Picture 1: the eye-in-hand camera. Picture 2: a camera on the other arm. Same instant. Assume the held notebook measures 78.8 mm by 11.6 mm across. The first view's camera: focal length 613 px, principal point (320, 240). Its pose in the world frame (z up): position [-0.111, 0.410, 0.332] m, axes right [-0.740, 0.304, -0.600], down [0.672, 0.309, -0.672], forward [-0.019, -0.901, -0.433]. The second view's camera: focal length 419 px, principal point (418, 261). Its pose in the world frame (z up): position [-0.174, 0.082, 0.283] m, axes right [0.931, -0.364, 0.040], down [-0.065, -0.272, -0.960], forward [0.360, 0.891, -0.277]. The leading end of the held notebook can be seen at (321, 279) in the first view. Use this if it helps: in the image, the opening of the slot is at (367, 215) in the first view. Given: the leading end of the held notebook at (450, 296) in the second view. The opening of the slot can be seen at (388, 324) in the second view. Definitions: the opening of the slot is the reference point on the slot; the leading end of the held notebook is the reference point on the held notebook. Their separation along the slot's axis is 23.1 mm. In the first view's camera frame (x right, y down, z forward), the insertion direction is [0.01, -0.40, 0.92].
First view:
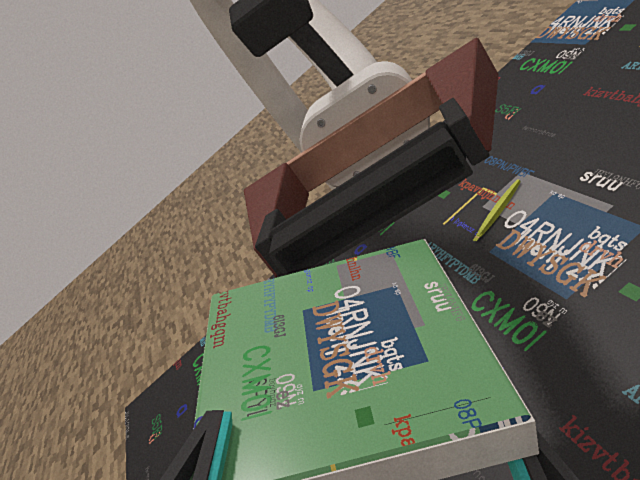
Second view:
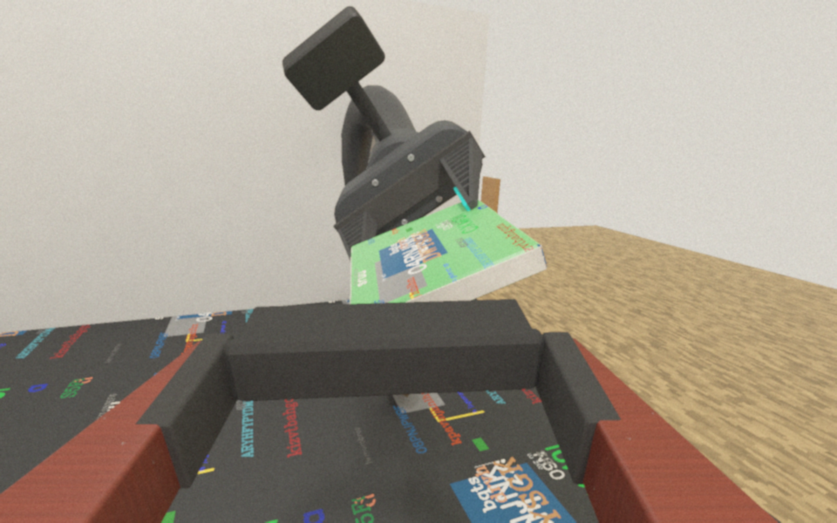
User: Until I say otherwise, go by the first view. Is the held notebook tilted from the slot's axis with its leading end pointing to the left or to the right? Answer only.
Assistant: Left

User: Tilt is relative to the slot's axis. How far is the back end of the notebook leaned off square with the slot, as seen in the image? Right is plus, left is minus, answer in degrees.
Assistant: 6°
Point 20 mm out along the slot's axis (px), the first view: (370, 235)
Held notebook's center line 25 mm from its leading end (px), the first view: (328, 315)
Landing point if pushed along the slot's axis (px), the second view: (459, 330)
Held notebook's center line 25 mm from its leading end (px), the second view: (438, 272)

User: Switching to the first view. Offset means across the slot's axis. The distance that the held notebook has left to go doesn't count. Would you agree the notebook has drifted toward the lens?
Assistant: No

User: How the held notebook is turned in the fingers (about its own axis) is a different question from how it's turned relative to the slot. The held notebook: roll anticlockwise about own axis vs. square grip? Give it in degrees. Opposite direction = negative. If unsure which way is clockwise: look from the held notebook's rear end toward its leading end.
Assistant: +14

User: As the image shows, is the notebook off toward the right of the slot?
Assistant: No

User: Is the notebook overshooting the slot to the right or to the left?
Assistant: left

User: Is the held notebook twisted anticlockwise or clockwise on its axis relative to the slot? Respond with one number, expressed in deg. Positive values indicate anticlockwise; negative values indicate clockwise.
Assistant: -20

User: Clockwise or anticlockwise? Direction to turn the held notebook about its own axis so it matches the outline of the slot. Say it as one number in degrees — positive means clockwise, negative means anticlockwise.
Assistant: -20
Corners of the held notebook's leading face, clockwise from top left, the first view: (212, 295), (423, 239), (428, 263), (220, 317)
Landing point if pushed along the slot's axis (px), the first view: (321, 252)

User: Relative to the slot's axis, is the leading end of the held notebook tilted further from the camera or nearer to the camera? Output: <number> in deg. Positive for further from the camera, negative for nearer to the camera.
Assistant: -1

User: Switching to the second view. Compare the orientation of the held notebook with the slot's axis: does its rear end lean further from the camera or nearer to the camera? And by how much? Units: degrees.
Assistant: Further, 4°
